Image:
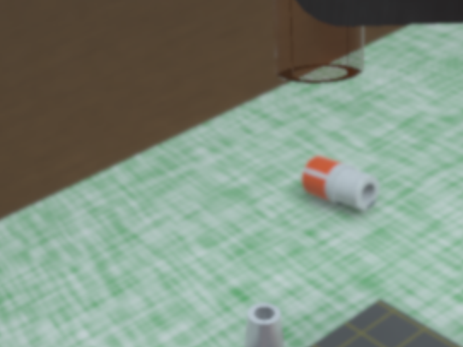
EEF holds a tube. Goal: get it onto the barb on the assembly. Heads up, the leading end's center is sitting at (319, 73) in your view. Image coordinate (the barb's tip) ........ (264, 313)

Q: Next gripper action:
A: Swing the tube's back end 3° to the right and 11° nearer to the camera, pivoting on its leading end. Move the tube 7 mm to the left and 3 mm nearer to the camera. Then guide it straight on.
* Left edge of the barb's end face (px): (247, 312)
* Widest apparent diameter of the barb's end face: 33 px
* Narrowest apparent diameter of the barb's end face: 21 px
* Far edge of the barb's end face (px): (264, 302)
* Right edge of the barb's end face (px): (280, 313)
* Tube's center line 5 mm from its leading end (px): (319, 33)
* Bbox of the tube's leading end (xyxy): [276, 63, 363, 84]
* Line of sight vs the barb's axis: 50°
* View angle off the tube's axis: 77°
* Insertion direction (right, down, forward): [0.00, 0.74, 0.67]
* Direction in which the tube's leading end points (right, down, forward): [0.05, 0.86, 0.51]
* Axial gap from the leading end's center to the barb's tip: 40 mm
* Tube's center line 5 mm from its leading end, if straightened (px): (321, 36)
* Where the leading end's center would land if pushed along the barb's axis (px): (308, 304)
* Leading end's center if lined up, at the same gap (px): (264, 81)
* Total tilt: 12°
